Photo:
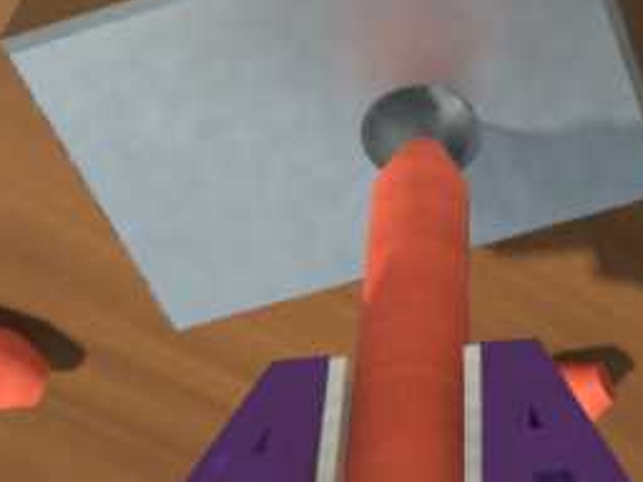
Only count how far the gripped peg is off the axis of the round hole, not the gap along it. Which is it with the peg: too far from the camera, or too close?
Too far from the camera, 2 mm.
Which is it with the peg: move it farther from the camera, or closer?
Move it closer to the camera, 2 mm.
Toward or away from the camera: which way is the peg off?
Away from the camera
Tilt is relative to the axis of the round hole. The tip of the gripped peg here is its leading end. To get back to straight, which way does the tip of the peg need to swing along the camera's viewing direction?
Away from the camera
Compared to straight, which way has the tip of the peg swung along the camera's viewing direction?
Toward the camera
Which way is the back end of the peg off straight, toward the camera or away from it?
Away from the camera, by 2°.
